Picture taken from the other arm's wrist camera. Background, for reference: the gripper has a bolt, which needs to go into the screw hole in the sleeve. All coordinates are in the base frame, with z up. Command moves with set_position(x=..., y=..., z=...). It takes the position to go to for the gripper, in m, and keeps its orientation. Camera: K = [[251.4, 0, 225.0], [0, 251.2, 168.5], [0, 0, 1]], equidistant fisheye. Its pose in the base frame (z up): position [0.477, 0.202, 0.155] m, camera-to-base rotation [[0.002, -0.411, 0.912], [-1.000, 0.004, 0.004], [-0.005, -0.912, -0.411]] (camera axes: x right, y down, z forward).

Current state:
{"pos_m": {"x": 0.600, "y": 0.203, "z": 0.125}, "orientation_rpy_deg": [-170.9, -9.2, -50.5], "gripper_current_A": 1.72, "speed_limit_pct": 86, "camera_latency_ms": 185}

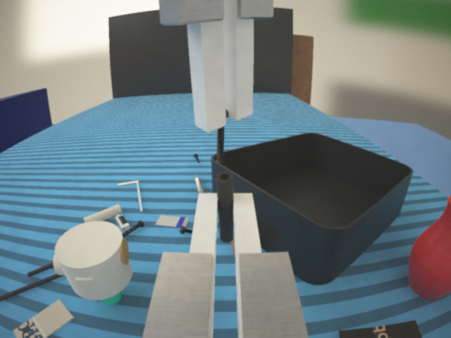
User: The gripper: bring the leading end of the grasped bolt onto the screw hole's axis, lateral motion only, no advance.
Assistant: set_position(x=0.590, y=0.200, z=0.123)
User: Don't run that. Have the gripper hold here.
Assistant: set_position(x=0.600, y=0.203, z=0.125)
